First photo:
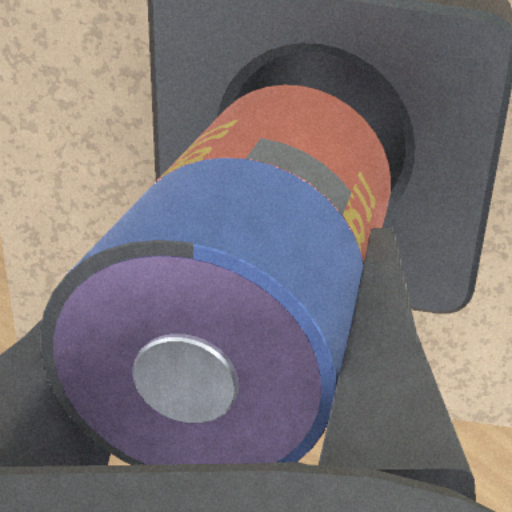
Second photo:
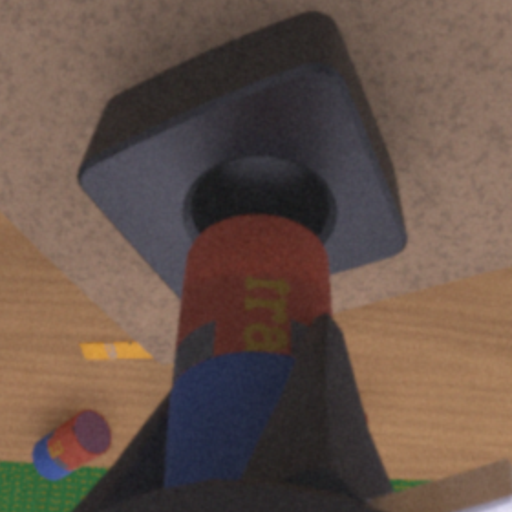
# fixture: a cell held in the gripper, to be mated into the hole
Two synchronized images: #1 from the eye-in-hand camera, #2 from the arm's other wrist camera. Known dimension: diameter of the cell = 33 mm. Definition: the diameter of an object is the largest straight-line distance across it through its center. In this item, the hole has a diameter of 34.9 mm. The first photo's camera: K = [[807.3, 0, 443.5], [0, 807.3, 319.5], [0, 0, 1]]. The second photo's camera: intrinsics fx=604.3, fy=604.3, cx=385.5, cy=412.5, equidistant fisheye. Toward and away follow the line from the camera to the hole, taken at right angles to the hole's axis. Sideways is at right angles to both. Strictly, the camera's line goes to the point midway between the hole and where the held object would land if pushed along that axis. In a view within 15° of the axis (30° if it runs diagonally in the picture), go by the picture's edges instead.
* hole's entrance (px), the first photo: [315, 146]
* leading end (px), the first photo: [297, 178]
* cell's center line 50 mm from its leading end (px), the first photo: [216, 325]
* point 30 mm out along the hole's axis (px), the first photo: [282, 206]
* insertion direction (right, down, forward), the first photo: [0.04, -0.51, 0.86]
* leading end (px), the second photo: [257, 267]
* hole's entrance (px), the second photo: [259, 217]
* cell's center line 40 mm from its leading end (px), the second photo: [254, 419]
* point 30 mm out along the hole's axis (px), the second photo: [255, 308]
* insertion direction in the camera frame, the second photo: [-0.11, -0.86, 0.49]
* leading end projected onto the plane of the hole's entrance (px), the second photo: [259, 217]
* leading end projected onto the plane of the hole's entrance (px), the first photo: [315, 146]

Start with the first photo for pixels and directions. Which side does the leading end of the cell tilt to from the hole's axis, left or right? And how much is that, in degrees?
0°

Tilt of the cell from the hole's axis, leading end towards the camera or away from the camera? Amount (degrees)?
0°
